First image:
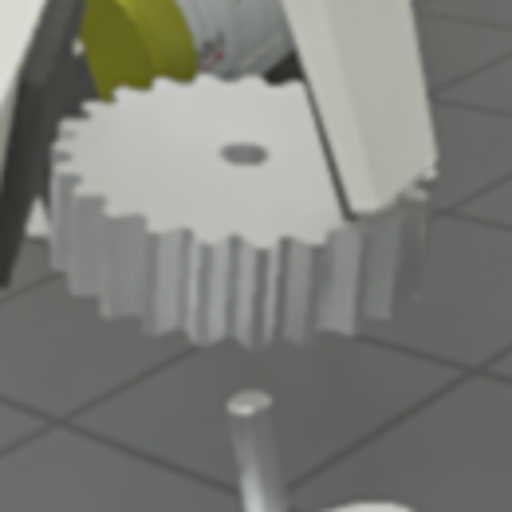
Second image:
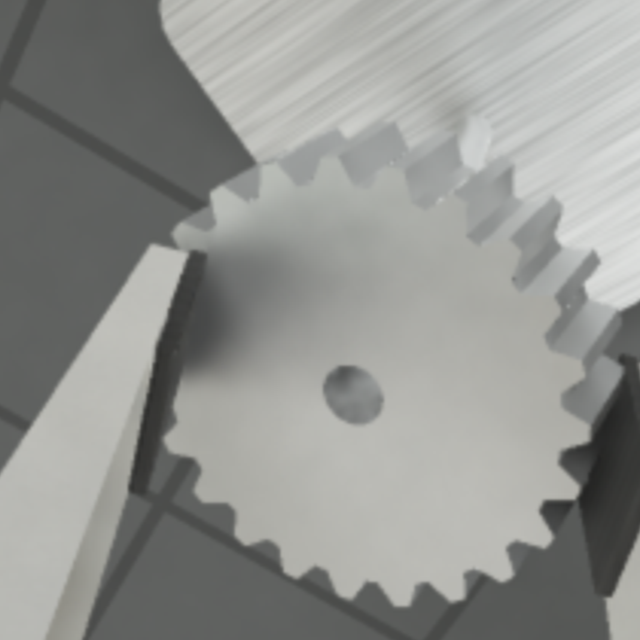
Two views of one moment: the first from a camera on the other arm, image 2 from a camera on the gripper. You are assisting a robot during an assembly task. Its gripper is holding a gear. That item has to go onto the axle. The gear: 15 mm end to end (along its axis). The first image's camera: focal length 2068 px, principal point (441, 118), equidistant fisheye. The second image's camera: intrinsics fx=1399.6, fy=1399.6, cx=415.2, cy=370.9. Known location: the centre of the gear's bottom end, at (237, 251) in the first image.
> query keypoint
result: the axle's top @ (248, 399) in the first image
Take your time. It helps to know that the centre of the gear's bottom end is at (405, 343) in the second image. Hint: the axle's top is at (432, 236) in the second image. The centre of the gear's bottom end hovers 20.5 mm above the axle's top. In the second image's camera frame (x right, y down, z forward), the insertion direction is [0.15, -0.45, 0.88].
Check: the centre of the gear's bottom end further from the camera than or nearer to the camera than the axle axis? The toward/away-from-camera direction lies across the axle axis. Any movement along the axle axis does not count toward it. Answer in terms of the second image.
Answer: further
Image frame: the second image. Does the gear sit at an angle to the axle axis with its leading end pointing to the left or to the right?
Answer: right
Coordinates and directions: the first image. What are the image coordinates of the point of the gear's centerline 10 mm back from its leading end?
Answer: (242, 186)
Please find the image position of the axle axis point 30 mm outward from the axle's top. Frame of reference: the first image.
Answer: (215, 201)
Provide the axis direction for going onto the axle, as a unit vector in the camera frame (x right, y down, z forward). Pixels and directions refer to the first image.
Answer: [0.11, 0.93, 0.34]
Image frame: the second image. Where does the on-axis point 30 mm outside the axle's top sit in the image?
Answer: (392, 339)
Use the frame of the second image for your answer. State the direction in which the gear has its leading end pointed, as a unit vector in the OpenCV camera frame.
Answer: [0.37, -0.38, 0.85]
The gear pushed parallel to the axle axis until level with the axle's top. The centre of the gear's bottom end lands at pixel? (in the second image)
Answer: (430, 274)
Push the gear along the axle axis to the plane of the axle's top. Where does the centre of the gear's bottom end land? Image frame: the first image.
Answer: (258, 382)
